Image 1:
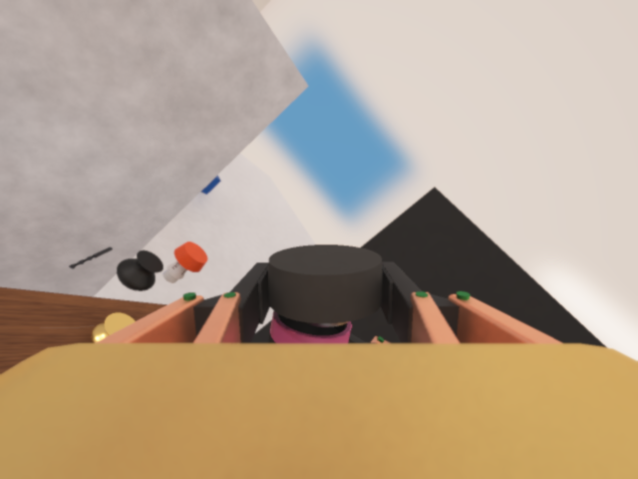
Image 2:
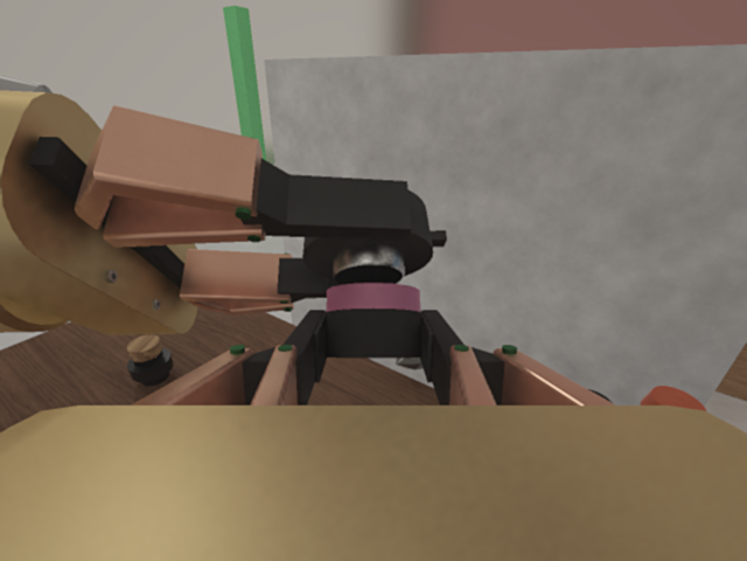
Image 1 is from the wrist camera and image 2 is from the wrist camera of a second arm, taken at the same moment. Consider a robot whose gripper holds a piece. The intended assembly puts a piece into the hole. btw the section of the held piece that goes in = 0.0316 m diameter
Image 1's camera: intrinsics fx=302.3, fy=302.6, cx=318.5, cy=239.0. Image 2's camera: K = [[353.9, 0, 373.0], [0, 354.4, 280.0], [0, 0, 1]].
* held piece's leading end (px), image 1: [325, 312]
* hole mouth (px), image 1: [312, 317]
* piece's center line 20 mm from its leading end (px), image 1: [325, 276]
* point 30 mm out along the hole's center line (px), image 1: [322, 263]
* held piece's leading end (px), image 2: [368, 278]
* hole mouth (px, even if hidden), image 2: [373, 291]
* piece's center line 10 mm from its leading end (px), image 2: [368, 257]
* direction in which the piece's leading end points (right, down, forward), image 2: [0.04, 0.93, -0.36]
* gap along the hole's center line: 4.8 mm
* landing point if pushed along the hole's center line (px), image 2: [368, 288]
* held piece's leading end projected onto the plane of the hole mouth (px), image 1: [323, 321]
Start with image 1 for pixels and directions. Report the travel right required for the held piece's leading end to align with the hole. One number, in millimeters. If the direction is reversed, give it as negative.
-6.1
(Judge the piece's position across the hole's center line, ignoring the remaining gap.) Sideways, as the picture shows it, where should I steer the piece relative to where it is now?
Further left
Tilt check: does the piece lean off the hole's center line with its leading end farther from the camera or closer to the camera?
farther
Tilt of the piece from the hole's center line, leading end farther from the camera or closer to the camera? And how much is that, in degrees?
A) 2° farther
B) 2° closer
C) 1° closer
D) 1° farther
A
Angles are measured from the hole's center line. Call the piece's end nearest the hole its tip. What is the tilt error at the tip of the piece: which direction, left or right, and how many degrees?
Right, 10°
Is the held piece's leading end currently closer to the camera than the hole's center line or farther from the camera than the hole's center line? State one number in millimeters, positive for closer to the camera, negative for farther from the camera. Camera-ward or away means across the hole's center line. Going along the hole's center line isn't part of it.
2.2
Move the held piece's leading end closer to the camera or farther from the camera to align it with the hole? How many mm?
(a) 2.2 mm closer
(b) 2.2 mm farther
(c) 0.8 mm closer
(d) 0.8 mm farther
b
